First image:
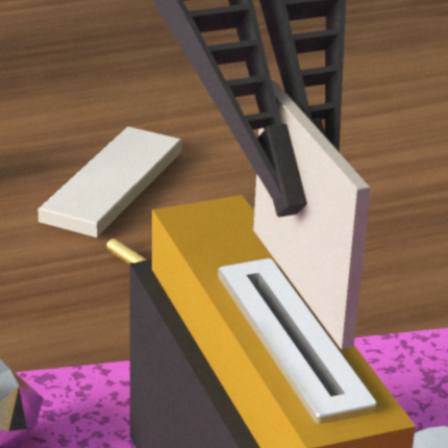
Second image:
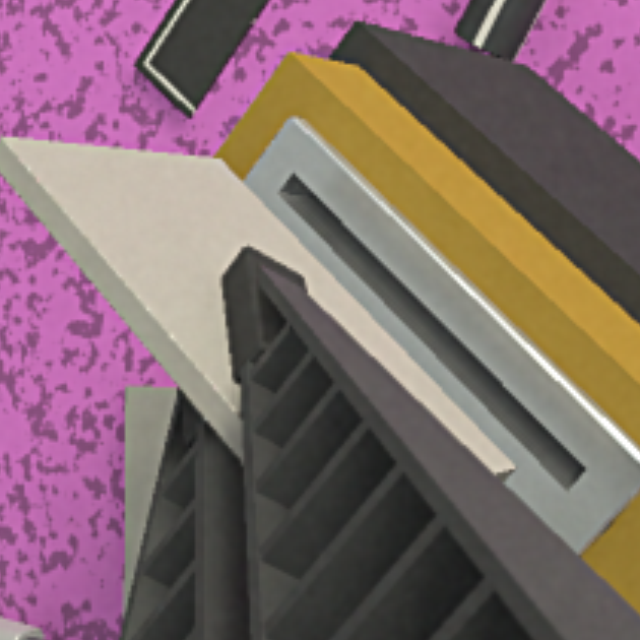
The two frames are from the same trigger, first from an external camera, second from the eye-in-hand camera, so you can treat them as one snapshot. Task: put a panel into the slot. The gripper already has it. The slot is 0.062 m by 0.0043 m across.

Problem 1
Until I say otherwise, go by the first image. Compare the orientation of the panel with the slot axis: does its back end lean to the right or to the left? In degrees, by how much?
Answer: 0°

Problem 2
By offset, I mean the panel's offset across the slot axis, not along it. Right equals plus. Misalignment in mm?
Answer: 1 mm

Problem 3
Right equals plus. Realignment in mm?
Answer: -1 mm

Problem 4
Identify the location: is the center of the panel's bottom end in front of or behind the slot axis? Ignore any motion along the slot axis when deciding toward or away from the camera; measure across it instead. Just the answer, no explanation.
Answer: In front
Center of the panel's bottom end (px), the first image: (301, 285)
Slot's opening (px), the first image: (292, 331)
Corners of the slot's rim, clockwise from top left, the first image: (245, 274), (259, 272), (345, 393), (330, 397)
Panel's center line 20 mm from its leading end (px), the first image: (305, 222)
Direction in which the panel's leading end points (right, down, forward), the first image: [-0.01, 0.82, 0.57]
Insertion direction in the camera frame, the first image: [-0.01, 0.82, 0.57]
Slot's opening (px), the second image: (420, 321)
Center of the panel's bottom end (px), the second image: (350, 311)
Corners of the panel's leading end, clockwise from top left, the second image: (220, 158), (517, 467), (500, 487), (207, 177)
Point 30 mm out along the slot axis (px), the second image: (314, 327)
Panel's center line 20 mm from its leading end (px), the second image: (271, 314)
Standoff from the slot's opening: 17 mm
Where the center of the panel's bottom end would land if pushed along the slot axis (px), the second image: (407, 308)
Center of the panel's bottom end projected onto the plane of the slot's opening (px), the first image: (297, 336)
